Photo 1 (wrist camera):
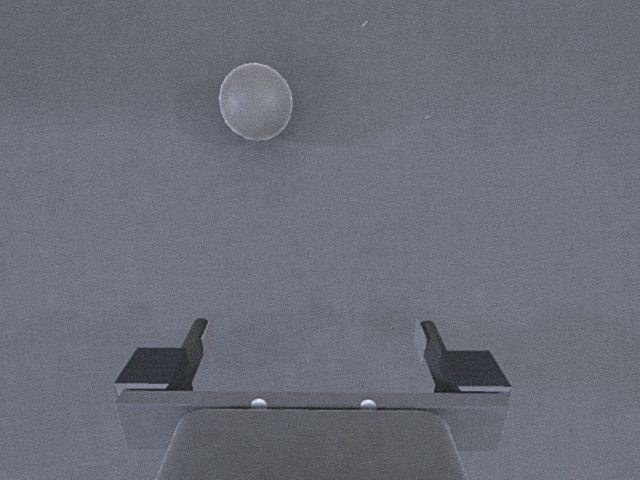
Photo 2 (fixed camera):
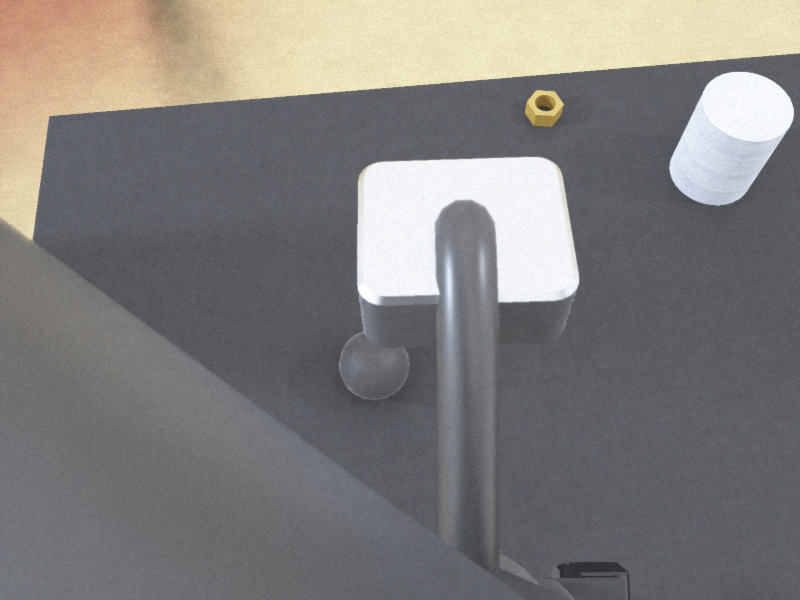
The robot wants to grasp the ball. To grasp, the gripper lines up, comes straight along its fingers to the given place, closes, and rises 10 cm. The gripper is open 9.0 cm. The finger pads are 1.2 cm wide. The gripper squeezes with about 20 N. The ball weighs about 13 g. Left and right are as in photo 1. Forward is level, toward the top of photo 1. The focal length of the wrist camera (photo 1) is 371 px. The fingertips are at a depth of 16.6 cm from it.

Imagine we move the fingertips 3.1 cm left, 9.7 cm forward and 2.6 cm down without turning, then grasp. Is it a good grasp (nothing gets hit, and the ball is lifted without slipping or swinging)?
Yes.
